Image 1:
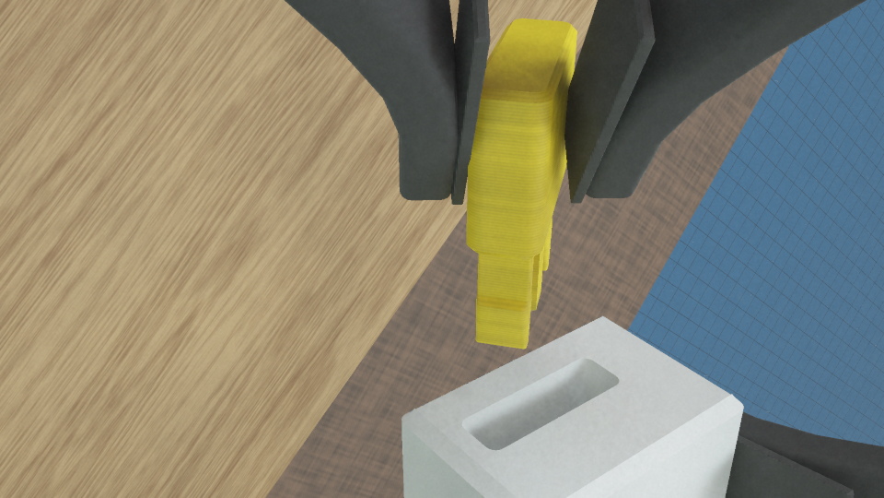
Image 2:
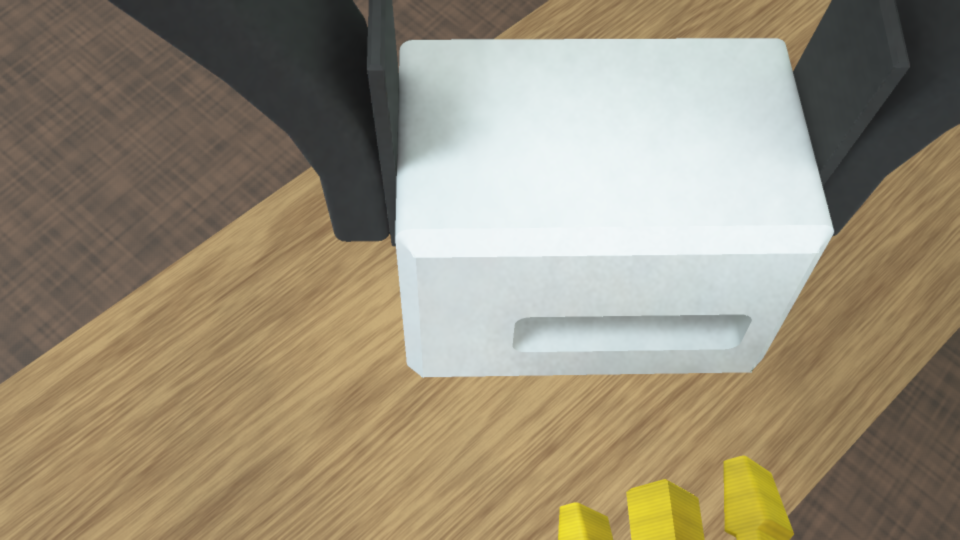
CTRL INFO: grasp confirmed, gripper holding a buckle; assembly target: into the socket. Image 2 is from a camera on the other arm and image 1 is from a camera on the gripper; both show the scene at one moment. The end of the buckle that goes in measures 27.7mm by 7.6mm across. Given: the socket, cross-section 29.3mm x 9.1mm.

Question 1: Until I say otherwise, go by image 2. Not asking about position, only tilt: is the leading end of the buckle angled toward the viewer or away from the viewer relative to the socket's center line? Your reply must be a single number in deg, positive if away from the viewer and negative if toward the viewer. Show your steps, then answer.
If it were straight, the buckle would be seen about 71° from end-on
It's seen about 70° from end-on
Its tail end leans 71 - 70 = 1° toward the viewer, so its leading end points away from the viewer
Answer: 1
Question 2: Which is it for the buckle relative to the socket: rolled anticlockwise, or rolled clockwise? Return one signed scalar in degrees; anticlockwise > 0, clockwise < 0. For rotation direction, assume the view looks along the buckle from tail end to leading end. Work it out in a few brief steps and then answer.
Across its leading end, its midline runs from (574, 514) to (759, 464)
Matched to the socket, that would run from (558, 492) to (765, 489)
So it's rolled about 39° anticlockwise
Answer: 39
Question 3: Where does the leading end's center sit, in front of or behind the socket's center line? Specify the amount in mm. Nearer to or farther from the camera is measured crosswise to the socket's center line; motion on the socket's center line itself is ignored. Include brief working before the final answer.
Image 2: leading end at (662, 491), socket at (630, 333)
Image 1: leading end at (514, 299), socket at (543, 401)
Let g be the gap along the axis, d the offset away from image 2's camera, and s the offset to the right in image 2
s ≈ 1.5 mm
In image 2 it looks 19.1 mm out along the axis: 0.88 g + 0.47 d = 19.1
In image 1 it looks -5.6 mm across the axis (right is positive): -0.84 d - 0.54 s = -5.6
Solving: g = 18.7 mm, d = 5.7 mm
Answer: 5.7 mm behind
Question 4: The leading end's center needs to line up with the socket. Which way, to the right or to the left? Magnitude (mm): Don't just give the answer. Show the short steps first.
Leading end at (662, 491), socket at (630, 333)
Gap along the axis ≈ 18.6 mm
Pushed straight in, it lands at (644, 352)
Its miss has a component of 11.9 px to the right
Scale that way ≈ 7.93 px/mm
Offset = 11.9 / 7.93 = 1.5 mm
Answer: 1.5 mm left
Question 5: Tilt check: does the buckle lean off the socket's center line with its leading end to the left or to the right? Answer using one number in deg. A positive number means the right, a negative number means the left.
0
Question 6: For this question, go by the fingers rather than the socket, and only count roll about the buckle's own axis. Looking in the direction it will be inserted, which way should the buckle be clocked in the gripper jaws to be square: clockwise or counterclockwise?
Counterclockwise
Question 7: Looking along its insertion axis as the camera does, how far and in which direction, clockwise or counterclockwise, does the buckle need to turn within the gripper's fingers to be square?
It needs to turn 17° counterclockwise in the fingers.
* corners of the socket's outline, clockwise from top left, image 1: (457, 422), (585, 355), (623, 381), (493, 453)
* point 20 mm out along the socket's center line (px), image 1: (549, 300)
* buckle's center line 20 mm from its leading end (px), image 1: (520, 187)
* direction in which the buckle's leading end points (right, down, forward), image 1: [-0.01, 0.86, 0.51]
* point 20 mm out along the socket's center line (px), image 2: (648, 487)
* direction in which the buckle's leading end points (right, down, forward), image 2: [-0.03, -0.84, 0.54]
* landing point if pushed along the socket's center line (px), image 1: (510, 391)
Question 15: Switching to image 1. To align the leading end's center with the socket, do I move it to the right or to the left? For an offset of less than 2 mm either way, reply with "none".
right
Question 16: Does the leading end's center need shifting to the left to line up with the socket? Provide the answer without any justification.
no
